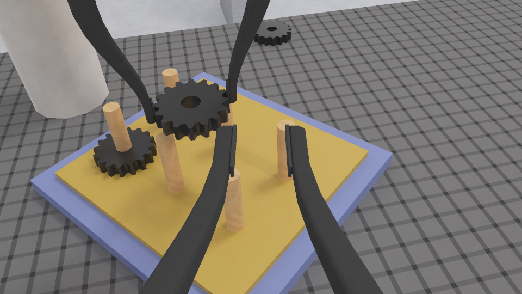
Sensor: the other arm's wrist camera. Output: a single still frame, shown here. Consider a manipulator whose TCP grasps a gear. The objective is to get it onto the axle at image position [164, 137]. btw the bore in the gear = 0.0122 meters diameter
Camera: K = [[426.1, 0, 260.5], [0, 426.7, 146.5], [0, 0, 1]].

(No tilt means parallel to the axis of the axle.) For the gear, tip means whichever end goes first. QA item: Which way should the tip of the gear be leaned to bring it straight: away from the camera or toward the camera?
The tip should be leaned 4.2° toward the camera.

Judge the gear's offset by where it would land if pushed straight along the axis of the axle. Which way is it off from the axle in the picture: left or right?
Right

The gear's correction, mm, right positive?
-20.5 mm

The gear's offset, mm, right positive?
20.5 mm
